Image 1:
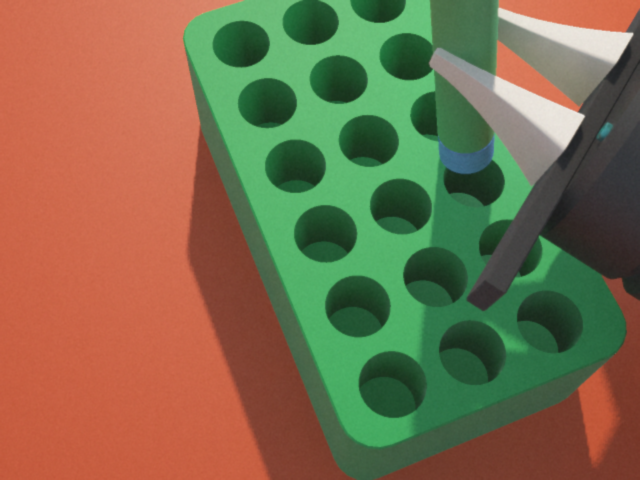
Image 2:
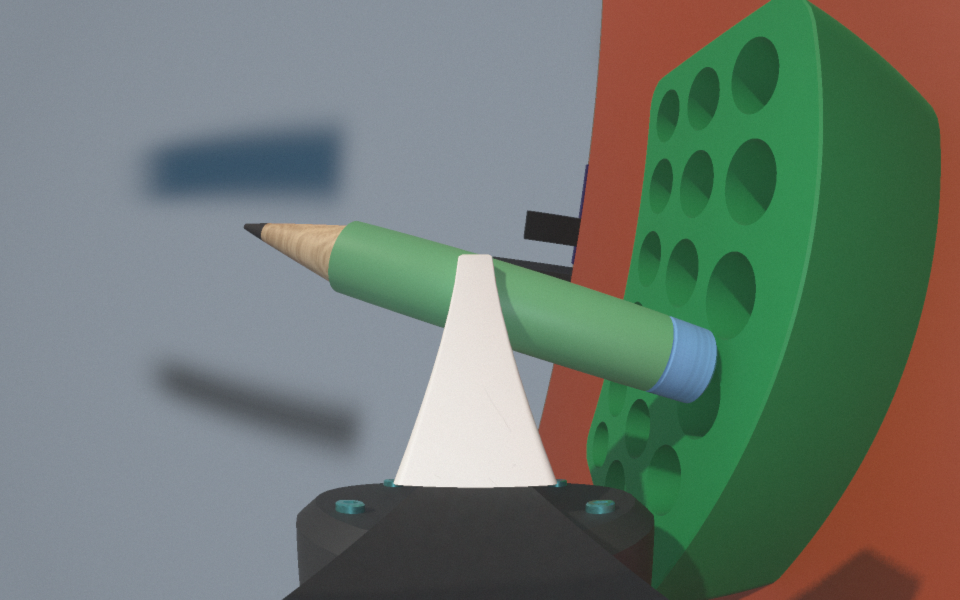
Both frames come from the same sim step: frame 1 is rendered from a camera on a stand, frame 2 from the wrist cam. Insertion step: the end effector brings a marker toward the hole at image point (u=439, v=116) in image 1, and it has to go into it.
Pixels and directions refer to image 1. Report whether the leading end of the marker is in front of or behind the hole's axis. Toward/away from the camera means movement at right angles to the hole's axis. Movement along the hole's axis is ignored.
in front
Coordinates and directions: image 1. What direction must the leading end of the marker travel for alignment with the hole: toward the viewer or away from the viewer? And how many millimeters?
13.5 mm away
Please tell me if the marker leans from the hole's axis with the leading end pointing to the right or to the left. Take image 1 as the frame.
right
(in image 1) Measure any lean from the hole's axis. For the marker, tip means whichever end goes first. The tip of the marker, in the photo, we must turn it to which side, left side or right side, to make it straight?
left
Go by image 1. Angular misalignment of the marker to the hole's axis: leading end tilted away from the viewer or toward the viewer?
toward
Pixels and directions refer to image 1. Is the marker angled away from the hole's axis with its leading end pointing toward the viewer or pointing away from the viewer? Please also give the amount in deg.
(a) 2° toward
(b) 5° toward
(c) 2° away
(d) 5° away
a
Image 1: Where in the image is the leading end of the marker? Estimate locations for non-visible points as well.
(466, 152)
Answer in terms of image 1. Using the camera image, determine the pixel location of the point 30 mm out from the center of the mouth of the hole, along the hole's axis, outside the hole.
(453, 65)
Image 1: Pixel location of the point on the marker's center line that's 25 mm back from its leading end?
(465, 107)
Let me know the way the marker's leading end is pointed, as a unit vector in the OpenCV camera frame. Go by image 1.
[0.15, 0.49, 0.86]
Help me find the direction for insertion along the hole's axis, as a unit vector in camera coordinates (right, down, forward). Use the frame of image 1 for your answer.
[-0.02, 0.42, 0.91]
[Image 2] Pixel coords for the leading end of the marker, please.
(698, 367)
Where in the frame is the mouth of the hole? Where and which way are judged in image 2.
(728, 295)
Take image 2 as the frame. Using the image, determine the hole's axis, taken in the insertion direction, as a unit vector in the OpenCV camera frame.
[0.99, 0.13, -0.04]
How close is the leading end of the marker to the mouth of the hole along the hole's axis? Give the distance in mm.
3.5 mm
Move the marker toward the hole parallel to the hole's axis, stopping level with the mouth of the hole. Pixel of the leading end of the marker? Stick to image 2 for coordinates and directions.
(709, 368)
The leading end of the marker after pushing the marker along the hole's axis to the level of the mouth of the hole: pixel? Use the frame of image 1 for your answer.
(464, 157)
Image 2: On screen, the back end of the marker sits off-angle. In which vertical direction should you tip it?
Down
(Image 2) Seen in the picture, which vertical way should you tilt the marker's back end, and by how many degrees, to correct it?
Down, 10°
